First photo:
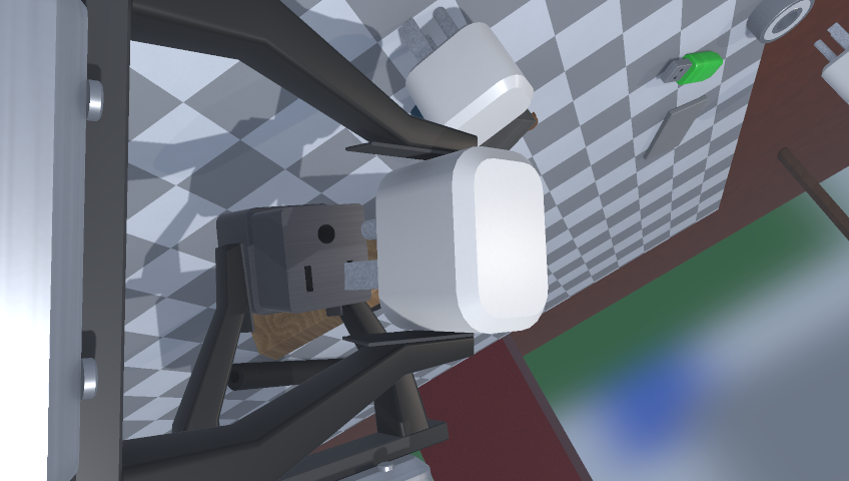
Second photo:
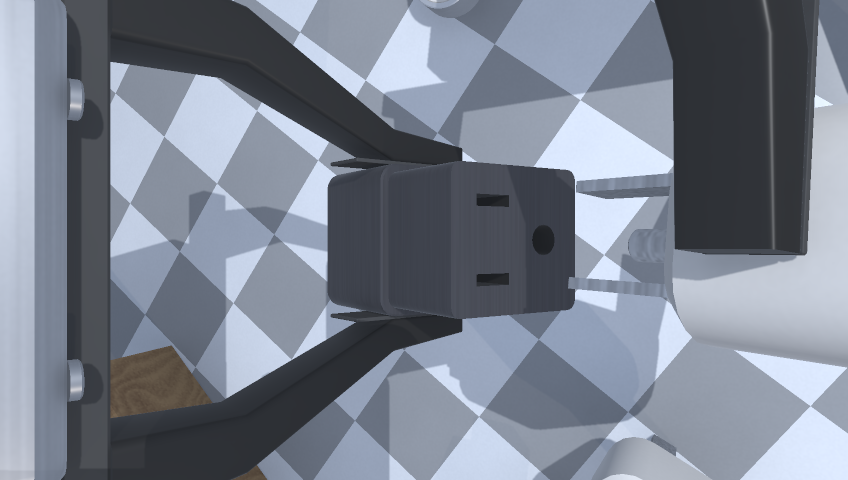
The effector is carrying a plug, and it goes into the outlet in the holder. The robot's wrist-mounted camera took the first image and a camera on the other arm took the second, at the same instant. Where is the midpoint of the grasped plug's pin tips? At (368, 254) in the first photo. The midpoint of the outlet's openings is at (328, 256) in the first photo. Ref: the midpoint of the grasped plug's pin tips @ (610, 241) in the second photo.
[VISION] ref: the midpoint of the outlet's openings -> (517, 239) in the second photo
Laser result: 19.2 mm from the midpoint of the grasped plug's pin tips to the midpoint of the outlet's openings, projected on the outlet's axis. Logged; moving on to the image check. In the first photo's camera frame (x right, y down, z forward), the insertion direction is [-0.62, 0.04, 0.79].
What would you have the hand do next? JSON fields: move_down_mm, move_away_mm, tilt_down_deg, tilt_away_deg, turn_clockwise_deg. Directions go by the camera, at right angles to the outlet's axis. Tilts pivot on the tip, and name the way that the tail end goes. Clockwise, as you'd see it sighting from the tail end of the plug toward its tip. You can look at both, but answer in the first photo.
{"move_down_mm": 0.1, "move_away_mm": -0.1, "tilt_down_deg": 3, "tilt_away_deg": 0, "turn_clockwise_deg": -6}
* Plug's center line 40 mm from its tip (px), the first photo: (484, 241)
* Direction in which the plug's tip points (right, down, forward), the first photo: [-0.62, 0.08, 0.78]
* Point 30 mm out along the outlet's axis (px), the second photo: (678, 239)
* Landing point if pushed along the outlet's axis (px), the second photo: (517, 240)
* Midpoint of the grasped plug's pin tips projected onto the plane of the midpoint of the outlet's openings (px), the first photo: (329, 256)
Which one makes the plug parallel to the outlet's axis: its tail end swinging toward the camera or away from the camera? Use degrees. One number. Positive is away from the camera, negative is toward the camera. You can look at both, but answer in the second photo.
-3
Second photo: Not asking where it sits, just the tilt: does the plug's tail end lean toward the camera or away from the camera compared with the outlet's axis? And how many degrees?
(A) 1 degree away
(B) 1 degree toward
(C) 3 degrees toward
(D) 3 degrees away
D
